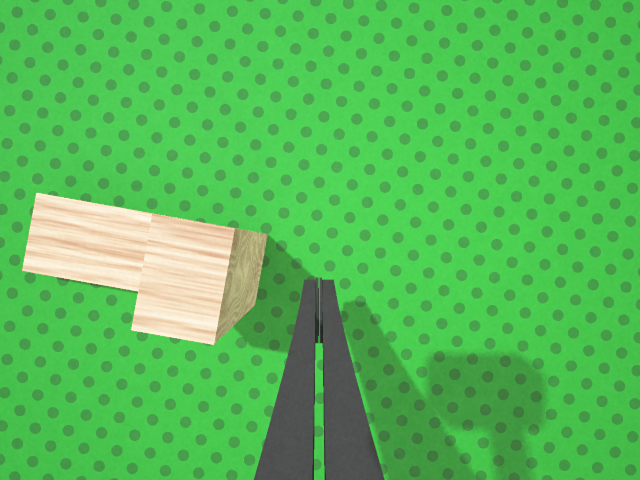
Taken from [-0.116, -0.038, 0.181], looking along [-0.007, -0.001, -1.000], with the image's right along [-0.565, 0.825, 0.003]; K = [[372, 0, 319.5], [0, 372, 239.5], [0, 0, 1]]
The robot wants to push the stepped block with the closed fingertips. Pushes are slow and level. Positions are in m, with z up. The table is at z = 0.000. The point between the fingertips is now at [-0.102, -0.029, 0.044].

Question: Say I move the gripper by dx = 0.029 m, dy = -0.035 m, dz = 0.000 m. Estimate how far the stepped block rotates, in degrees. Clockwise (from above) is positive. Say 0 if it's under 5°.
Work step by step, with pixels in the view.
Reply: The push goes from [319, 288] to [196, 301].
In the view, it goes mostly left.
The center of mass is at [173, 259]. Projected to the push's height, it's at [152, 262].
The push's line passes below the center of mass.
Pushing left, below the center of mass, turns it clockwise.
Answer: 11
